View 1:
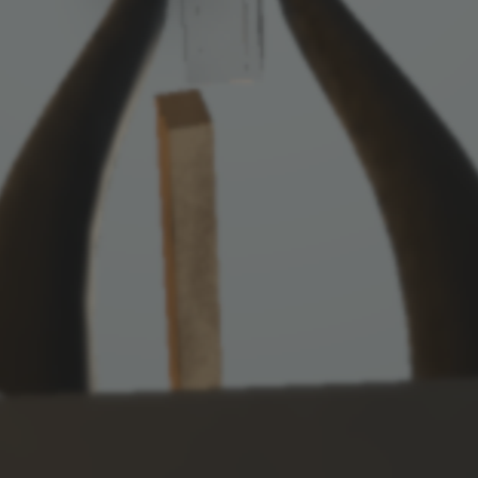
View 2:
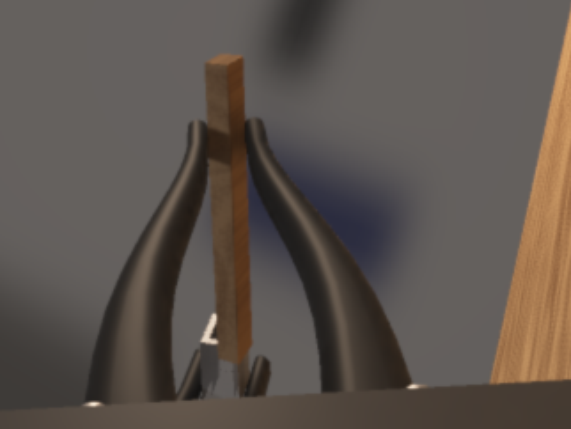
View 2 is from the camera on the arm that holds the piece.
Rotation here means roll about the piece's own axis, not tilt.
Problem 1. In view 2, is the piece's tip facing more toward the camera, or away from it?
Away

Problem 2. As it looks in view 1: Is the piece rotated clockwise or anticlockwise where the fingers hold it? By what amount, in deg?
Anticlockwise, 28°

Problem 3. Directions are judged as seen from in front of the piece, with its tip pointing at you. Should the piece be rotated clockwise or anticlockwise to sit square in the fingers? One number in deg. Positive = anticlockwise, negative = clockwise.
-28
